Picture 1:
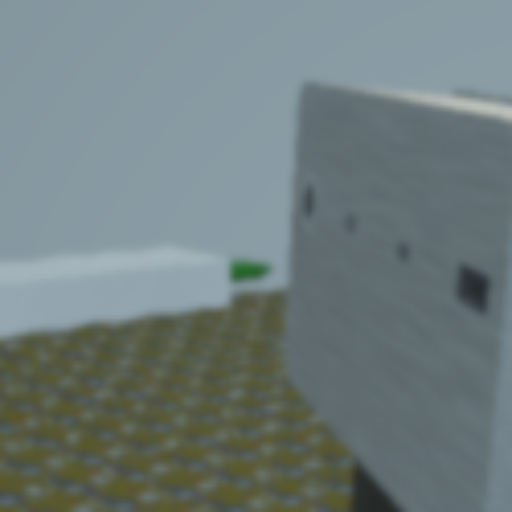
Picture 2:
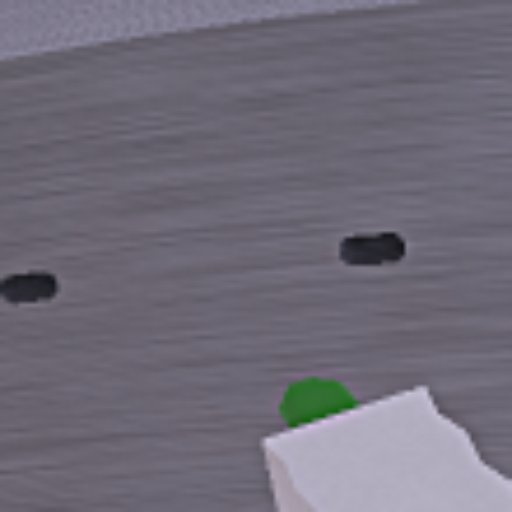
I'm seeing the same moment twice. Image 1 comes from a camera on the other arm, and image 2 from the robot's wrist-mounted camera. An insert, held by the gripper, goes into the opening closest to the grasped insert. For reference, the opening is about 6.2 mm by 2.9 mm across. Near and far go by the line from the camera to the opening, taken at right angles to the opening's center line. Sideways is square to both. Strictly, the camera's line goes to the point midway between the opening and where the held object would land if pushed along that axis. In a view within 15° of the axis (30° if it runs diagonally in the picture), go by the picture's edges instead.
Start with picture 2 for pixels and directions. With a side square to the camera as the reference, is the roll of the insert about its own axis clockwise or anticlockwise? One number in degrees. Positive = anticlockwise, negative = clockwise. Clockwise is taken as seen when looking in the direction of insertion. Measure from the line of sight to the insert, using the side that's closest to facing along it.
-23

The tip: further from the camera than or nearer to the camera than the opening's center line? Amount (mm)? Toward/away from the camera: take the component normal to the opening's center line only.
further, 4.2 mm

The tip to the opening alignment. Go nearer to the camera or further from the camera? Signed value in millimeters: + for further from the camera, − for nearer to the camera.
-4.2

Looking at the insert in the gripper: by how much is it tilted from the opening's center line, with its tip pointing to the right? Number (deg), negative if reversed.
-27
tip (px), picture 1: (265, 267)
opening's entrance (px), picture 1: (403, 251)
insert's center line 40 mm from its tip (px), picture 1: (20, 296)
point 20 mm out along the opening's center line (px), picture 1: (269, 242)
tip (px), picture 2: (302, 386)
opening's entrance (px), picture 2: (372, 249)
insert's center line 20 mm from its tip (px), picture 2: (383, 491)
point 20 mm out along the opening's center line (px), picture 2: (314, 341)
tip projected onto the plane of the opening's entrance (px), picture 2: (360, 291)
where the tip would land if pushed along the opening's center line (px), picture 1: (398, 275)

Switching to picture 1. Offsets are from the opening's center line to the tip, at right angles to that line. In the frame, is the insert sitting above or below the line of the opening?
Below

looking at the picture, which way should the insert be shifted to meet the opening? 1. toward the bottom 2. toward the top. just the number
2
